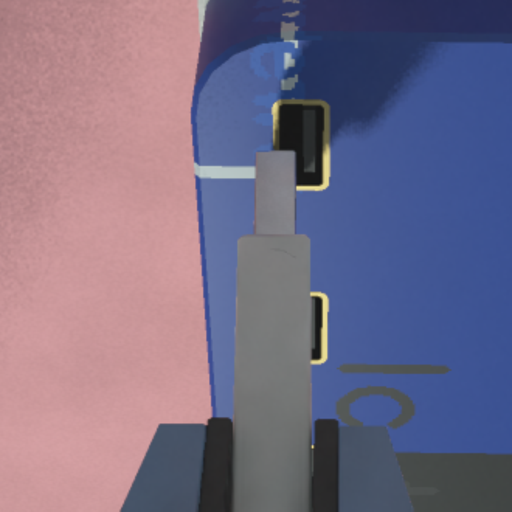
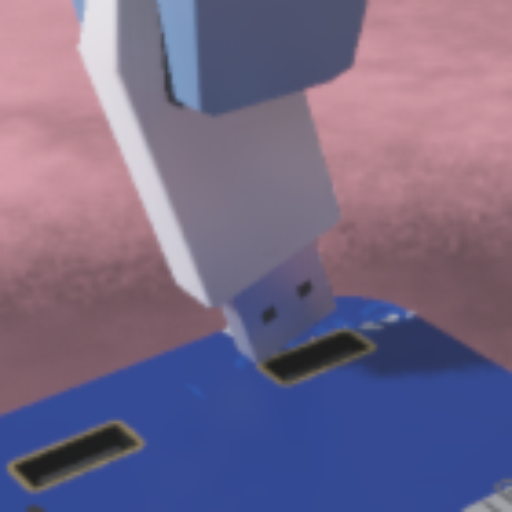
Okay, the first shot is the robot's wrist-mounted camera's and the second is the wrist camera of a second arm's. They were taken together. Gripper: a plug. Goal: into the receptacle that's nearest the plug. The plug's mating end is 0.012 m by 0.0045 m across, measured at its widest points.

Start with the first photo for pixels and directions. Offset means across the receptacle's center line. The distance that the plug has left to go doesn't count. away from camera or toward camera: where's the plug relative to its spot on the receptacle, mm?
away from camera, 2.1 mm

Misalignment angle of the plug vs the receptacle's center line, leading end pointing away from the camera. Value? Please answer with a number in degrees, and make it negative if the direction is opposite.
-17

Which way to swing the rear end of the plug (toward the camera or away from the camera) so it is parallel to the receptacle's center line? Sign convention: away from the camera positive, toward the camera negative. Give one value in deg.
-17

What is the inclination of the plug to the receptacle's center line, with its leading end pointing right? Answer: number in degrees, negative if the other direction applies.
-3

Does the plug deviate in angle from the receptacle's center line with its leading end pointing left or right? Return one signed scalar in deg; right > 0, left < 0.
-3
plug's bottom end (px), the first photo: [276, 176]
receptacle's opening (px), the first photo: [301, 145]
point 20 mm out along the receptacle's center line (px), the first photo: [296, 272]
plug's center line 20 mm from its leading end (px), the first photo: [275, 339]
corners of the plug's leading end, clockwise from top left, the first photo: [255, 149], [295, 149], [296, 201], [258, 201]
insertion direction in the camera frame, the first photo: [0.00, -0.61, 0.80]
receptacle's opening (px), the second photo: [316, 356]
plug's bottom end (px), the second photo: [287, 329]
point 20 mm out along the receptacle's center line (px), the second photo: [312, 201]
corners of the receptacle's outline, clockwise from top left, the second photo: [259, 365], [345, 330], [372, 347], [285, 384]
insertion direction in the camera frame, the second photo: [0.03, 0.84, 0.53]
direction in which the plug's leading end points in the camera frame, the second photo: [0.25, 0.69, 0.67]
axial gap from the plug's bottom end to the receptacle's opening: 3.1 mm
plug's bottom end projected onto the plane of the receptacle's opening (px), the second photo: [288, 352]
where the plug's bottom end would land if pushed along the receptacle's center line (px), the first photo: [277, 158]

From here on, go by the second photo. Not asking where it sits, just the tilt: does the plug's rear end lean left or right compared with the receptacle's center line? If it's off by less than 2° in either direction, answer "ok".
left

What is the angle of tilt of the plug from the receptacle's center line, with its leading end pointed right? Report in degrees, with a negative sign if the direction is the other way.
13
